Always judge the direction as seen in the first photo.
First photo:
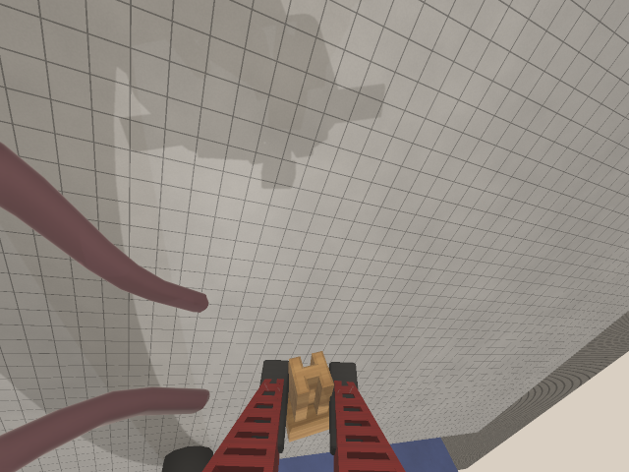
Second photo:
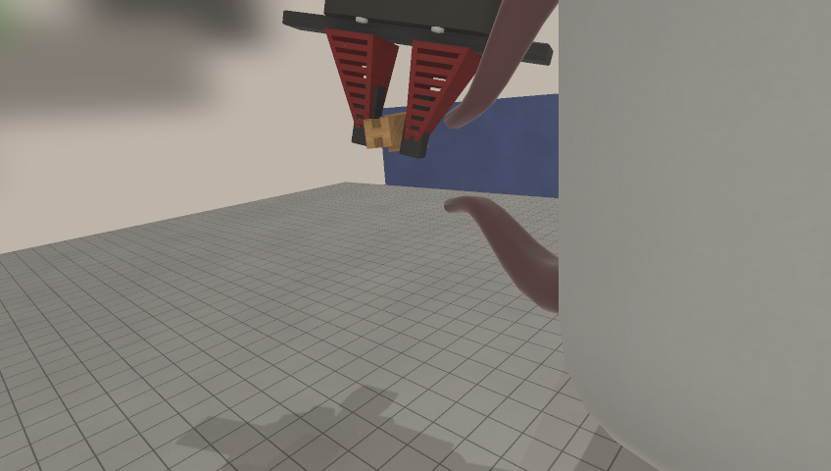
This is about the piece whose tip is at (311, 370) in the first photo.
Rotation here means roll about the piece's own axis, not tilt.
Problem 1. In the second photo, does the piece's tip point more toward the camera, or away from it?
Toward

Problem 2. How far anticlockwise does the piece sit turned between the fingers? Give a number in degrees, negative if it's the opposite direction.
18

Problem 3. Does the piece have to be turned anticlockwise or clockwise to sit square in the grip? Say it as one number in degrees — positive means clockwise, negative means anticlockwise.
18
